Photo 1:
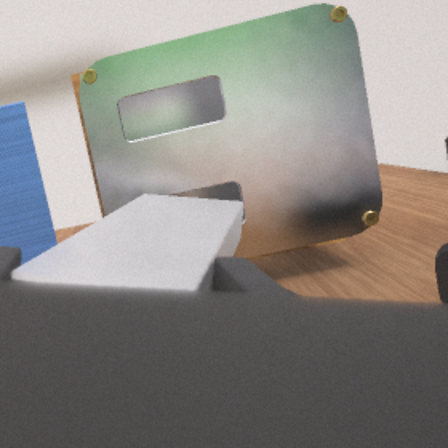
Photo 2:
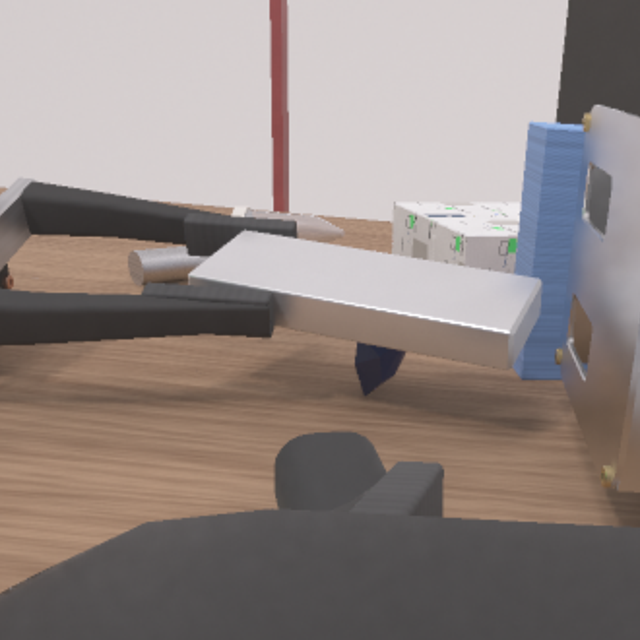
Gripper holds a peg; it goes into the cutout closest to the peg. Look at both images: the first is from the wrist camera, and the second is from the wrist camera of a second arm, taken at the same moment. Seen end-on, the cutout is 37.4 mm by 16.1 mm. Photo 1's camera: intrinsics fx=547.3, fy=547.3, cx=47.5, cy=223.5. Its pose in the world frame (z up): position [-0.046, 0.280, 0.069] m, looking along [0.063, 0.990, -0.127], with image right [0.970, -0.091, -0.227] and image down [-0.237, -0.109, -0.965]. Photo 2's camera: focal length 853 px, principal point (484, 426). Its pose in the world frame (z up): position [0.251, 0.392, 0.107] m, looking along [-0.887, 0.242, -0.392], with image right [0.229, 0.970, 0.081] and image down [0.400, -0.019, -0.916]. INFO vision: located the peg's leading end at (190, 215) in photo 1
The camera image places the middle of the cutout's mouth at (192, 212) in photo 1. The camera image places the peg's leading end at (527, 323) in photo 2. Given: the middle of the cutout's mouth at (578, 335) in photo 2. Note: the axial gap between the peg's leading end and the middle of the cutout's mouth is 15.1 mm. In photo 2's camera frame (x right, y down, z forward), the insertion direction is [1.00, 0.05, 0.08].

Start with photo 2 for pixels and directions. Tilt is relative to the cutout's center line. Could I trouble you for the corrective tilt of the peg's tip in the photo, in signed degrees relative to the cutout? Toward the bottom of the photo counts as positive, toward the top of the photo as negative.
-6.3°
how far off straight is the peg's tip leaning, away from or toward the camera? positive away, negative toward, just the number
-18.2°
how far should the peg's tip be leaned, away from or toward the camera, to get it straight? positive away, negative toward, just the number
+18.2°
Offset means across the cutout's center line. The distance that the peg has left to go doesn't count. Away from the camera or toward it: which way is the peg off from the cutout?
away
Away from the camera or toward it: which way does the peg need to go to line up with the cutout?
toward
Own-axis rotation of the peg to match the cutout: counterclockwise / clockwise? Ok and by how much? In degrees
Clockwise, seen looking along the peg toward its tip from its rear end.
14.9° counterclockwise
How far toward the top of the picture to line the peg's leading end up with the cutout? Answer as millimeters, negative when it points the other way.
-2.3
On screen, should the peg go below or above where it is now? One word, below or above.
below
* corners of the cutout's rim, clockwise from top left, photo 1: (139, 202), (238, 180), (246, 222), (147, 243)
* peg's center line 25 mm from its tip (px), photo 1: (176, 230)
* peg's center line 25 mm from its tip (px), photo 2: (448, 309)
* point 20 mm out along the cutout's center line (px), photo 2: (512, 330)
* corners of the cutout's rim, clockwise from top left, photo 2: (572, 292), (592, 327), (585, 382), (566, 341)
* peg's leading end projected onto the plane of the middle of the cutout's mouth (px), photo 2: (577, 327)
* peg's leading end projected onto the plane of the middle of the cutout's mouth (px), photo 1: (183, 210)
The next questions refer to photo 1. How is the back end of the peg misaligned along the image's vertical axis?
Tilted down
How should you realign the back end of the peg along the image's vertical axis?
Tilt it up
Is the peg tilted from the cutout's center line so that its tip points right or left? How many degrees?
18.9° right
